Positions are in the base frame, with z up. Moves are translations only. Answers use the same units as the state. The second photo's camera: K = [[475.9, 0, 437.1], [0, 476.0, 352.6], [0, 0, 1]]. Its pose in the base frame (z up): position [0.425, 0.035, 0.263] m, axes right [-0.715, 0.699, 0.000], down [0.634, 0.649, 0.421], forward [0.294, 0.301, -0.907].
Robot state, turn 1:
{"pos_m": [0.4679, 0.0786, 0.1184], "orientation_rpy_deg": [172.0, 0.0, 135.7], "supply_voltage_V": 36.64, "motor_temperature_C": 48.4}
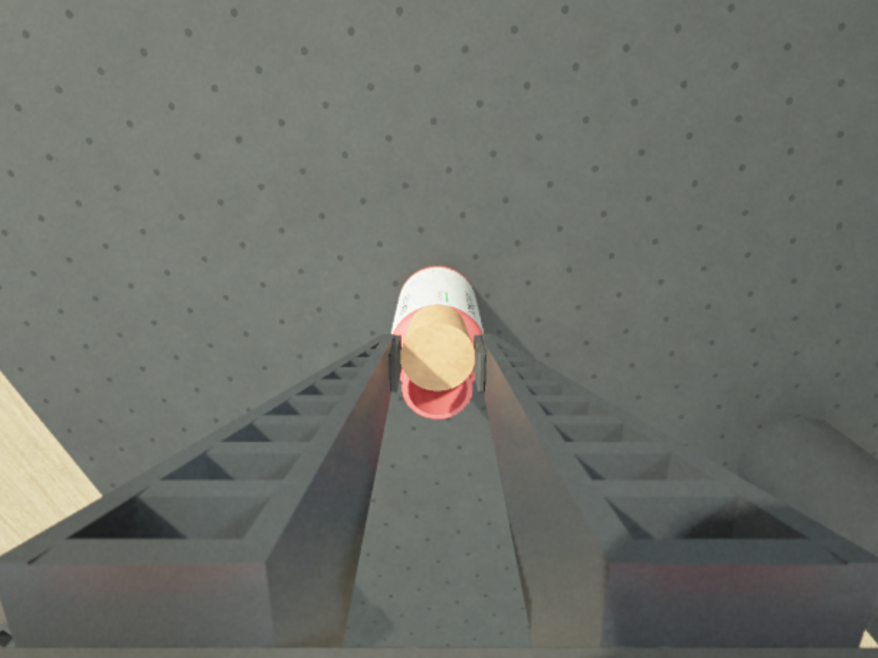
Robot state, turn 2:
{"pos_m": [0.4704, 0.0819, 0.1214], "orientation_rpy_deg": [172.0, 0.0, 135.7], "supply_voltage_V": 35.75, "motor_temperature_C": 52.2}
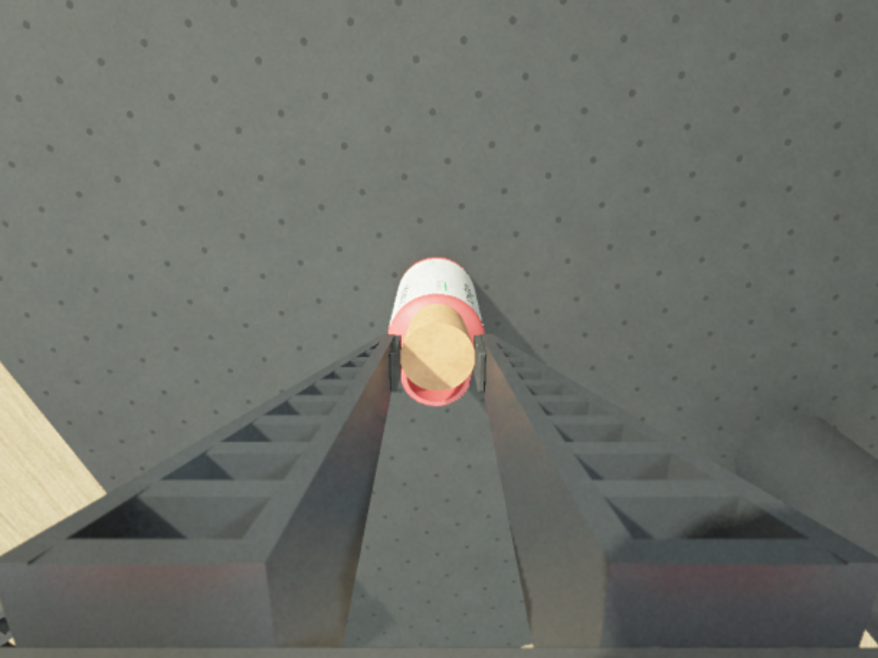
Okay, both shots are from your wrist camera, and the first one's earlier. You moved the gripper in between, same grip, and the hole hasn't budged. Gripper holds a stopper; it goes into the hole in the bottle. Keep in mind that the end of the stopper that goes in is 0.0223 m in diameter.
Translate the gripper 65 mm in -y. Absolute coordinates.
[0.4704, 0.0169, 0.1214]

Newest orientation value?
[172.0, 0.0, 135.7]

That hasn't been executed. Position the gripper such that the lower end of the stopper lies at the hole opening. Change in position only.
[0.0145, 0.0140, -0.0032]

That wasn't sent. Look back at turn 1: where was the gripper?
[0.4679, 0.0786, 0.1184]
